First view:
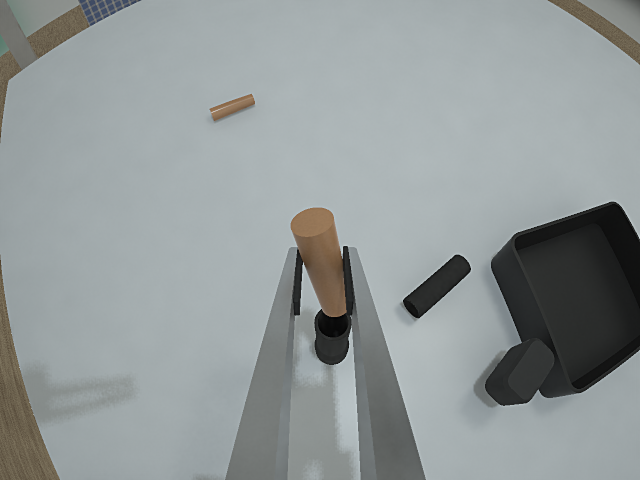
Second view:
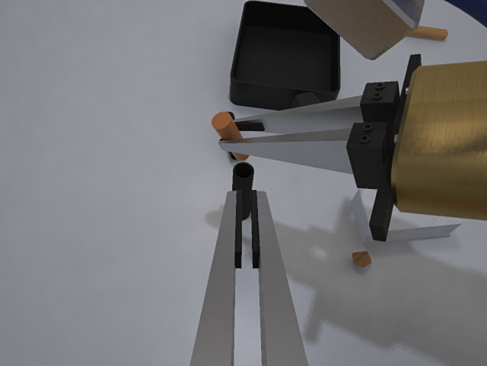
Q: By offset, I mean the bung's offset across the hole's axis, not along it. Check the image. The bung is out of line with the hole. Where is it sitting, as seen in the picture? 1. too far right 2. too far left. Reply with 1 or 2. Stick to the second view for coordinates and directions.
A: 2

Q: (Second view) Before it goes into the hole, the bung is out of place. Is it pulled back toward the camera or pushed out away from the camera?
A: Pushed out

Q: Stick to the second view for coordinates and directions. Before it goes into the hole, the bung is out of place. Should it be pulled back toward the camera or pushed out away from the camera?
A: Pulled back

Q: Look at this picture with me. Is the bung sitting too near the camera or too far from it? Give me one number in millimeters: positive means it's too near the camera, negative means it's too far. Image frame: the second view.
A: -1.4 mm

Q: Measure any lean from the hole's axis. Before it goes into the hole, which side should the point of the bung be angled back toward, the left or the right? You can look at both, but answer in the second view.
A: It should be angled back toward the left.

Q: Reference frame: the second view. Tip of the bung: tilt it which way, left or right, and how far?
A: 21.3° to the left

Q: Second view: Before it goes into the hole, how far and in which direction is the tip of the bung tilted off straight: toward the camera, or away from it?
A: 4.4° away from the camera

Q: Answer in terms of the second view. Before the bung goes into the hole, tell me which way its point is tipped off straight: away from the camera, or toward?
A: Away

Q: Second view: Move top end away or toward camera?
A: away
